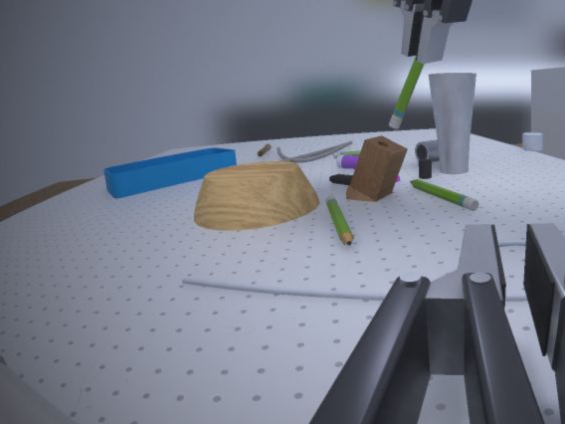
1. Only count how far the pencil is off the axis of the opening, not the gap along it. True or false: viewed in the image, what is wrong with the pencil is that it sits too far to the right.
True
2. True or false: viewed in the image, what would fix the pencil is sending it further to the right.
False
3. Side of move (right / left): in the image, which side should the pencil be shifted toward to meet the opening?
Left
